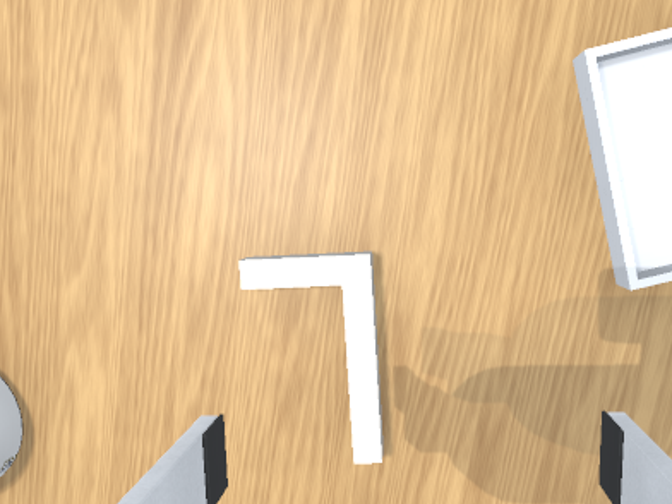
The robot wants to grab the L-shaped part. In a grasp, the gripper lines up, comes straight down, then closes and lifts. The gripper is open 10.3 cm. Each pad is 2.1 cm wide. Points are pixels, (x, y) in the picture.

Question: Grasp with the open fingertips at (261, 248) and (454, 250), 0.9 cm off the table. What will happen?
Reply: A finger hits the L-shaped part on the way in.
